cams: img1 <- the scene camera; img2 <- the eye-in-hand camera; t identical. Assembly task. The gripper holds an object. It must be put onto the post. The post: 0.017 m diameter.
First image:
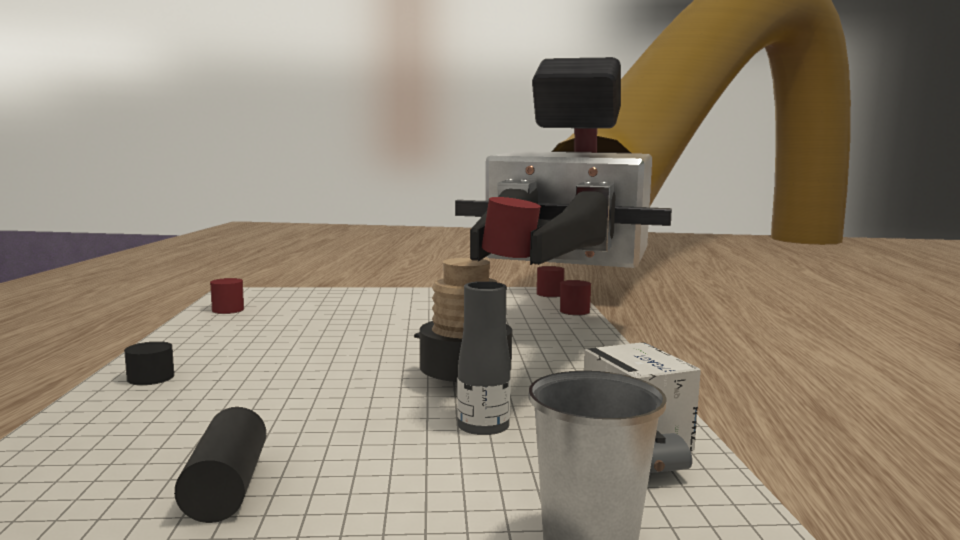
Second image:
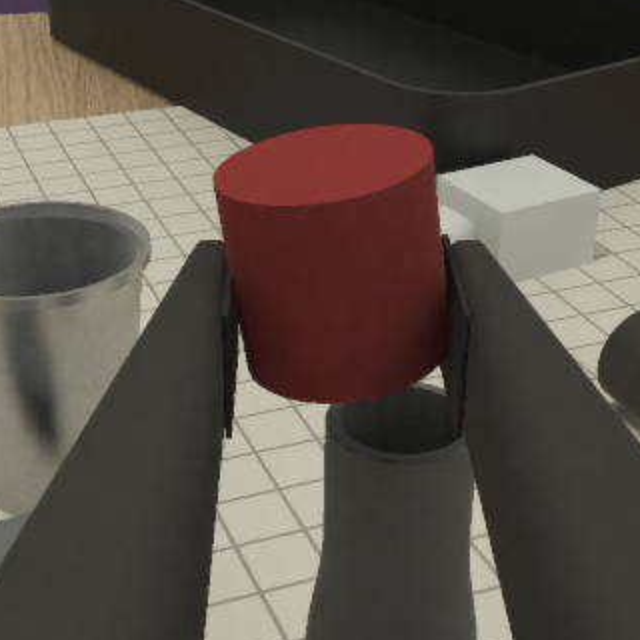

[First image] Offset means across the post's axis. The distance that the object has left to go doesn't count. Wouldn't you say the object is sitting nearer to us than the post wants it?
No

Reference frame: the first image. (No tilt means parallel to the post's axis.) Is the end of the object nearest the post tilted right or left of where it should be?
left

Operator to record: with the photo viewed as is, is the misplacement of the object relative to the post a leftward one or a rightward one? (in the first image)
Rightward

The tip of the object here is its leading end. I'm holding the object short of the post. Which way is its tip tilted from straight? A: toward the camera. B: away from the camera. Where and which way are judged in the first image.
B
